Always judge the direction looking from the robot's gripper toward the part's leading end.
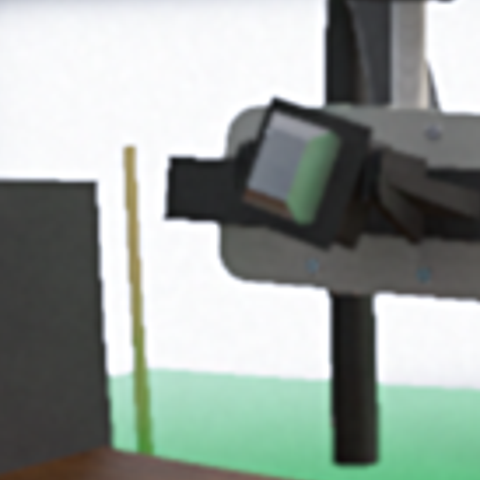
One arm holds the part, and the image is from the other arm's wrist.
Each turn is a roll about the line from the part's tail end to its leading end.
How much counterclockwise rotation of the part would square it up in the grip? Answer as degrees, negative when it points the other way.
-17

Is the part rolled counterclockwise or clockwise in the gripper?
Counterclockwise

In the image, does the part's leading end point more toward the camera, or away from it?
Toward
